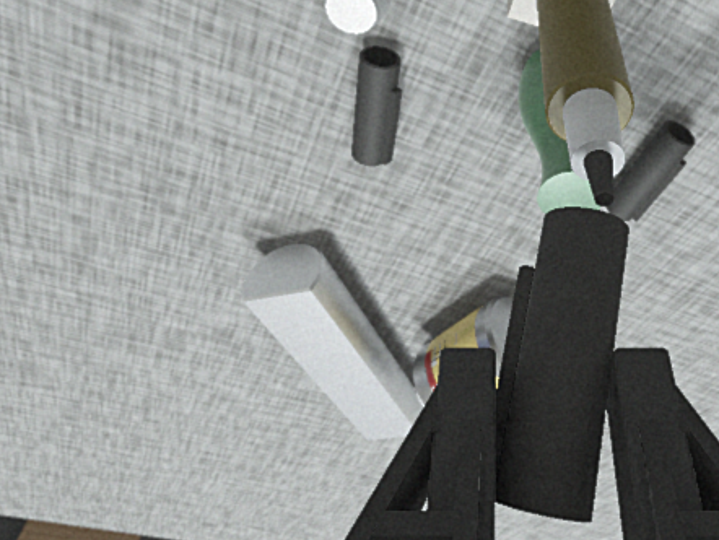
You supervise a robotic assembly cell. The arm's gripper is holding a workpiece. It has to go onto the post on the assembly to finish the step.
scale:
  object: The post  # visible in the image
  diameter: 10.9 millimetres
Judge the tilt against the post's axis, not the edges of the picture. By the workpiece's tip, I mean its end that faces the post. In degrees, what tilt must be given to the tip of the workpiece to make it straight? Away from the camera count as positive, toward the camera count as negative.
+23°
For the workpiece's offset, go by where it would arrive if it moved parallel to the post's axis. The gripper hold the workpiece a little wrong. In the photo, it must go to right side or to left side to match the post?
Right side
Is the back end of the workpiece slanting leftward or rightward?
It slants leftward.
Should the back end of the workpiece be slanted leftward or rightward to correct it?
It should be slanted rightward.
